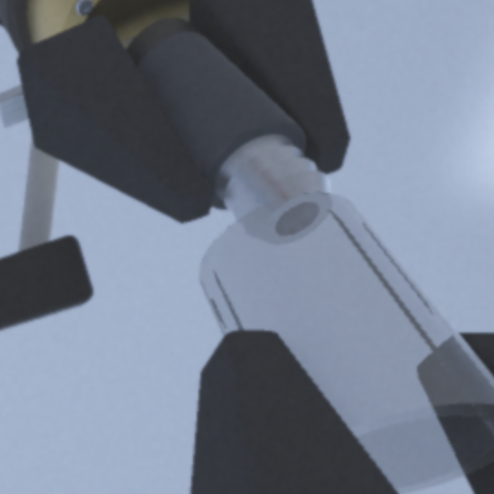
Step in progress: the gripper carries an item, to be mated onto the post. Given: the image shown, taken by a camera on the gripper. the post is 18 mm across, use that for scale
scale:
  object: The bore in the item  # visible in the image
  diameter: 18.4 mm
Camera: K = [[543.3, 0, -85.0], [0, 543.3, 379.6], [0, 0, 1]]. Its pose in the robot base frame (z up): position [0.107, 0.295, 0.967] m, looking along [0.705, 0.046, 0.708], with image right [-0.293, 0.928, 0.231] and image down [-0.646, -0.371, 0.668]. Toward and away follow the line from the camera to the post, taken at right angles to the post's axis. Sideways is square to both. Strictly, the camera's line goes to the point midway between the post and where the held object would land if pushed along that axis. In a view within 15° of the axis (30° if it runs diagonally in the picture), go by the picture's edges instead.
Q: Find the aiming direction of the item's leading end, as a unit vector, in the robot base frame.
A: [0.94, 0.34, -0.09]

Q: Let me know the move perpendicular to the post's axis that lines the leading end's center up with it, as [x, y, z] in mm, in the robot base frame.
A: [-2.9, 24.7, 21.9]

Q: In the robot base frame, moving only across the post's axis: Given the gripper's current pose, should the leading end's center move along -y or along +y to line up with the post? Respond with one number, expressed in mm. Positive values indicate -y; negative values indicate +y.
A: -24.7

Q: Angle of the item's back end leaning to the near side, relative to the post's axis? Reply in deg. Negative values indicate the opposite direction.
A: 5.9

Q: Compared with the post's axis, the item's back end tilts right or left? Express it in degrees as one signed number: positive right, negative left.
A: -4.6

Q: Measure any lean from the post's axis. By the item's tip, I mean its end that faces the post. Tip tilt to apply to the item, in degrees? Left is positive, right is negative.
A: +4.6°

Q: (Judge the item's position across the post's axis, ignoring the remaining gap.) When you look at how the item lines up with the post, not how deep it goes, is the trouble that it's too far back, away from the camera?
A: No

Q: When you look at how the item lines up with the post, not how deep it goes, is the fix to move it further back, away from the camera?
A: Yes
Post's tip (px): [296, 219]
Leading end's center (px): [276, 254]
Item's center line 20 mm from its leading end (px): [331, 347]
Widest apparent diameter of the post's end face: 79 px
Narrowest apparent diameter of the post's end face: 39 px
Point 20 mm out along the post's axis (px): [350, 280]
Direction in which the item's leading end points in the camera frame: [0.02, -0.79, 0.61]
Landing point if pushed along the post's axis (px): [201, 159]
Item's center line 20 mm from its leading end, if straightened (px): [349, 346]
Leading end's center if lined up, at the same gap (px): [377, 310]
